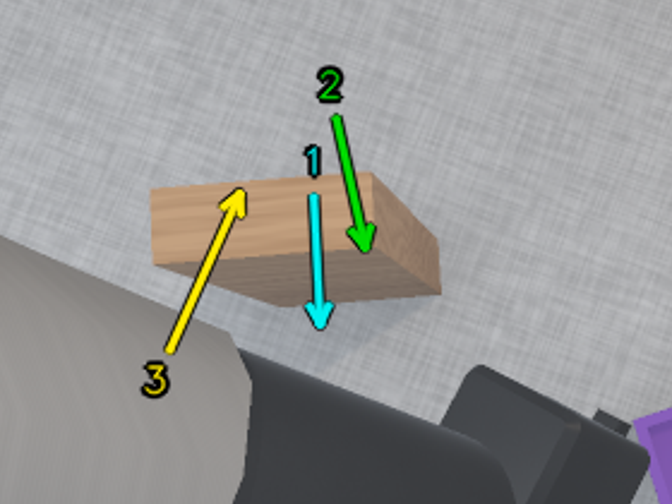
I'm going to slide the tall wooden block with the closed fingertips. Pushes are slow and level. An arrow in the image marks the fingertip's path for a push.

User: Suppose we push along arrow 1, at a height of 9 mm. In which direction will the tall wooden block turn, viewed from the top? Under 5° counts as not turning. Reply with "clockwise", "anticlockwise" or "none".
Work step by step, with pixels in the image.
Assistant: The push goes from [313, 196] to [320, 324].
In the image, it goes mostly down.
The center of mass is at [318, 250]. Projected to the push's height, it's at [352, 269].
The push's line passes left of the center of mass.
Pushing down, left of the center of mass, turns it counterclockwise.
Answer: anticlockwise
